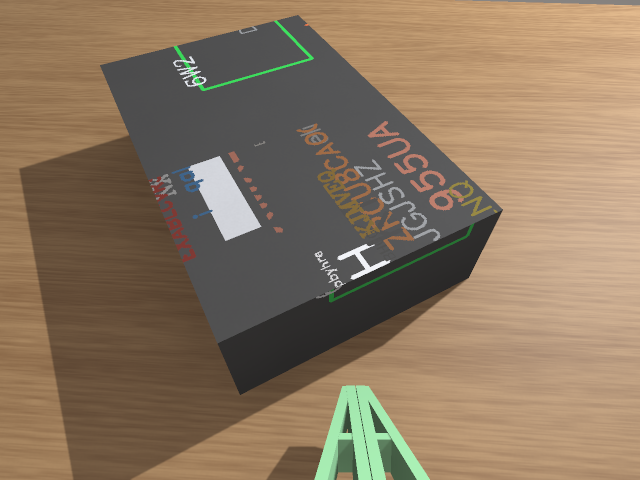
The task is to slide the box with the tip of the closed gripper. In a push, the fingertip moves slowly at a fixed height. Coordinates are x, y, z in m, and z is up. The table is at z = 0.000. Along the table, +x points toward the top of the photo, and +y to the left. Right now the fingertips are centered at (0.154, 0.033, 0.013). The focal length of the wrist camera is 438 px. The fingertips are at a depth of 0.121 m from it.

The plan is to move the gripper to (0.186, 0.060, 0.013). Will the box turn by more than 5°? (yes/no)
yes
